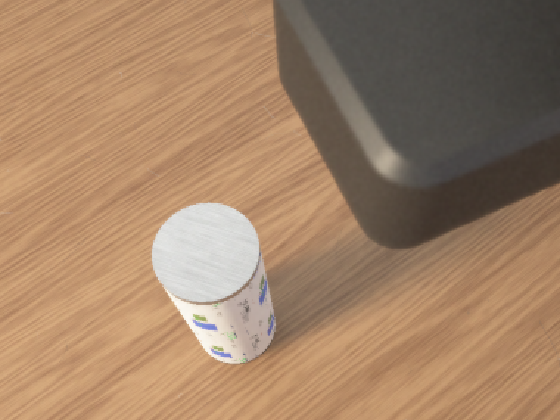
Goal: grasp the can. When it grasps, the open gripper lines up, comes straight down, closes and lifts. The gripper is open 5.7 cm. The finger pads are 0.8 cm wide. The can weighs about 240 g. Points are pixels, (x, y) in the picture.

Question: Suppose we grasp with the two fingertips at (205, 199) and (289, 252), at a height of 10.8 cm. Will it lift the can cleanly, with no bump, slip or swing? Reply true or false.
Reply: false
